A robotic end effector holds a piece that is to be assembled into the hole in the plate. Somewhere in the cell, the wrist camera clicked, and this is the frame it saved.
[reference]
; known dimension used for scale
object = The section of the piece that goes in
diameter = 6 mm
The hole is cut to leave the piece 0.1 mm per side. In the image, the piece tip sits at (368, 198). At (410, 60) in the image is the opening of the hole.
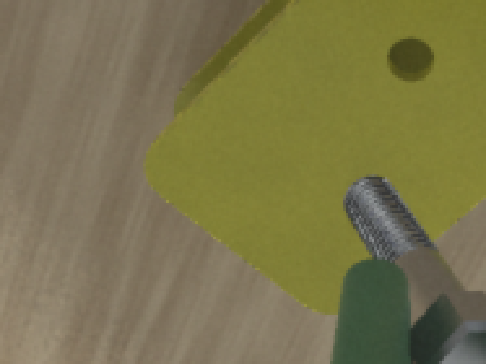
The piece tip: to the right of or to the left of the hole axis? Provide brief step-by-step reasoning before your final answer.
Tip at (368, 198), hole at (410, 60)
Gap along the axis ≈ 30.9 mm
Pushed straight in, it lands at (384, 82)
Its miss has a component of 24.2 px left
Scale that way ≈ 7.54 px/mm
Offset = 24.2 / 7.54 = 3.2 mm
Final answer: left
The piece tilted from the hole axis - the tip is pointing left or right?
left
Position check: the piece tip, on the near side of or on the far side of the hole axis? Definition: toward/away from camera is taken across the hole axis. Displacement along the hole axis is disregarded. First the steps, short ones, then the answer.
Tip at (368, 198), hole at (410, 60)
Gap along the axis ≈ 30.9 mm
Pushed straight in, it lands at (384, 82)
Its miss has a component of 24.9 px to the far side
Scale that way ≈ 6.92 px/mm
Offset = 24.9 / 6.92 = 3.6 mm
Final answer: far side
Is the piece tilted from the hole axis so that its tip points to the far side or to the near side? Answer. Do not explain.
far side
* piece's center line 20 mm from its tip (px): (433, 299)
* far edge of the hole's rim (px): (408, 81)
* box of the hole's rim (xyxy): [387, 38, 434, 81]
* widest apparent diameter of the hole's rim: 47 px
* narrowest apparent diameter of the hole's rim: 43 px
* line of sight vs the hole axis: 23°
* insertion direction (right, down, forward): [-0.02, -0.47, 0.88]
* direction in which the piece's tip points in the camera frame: [-0.38, -0.43, 0.82]
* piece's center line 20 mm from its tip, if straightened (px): (354, 309)
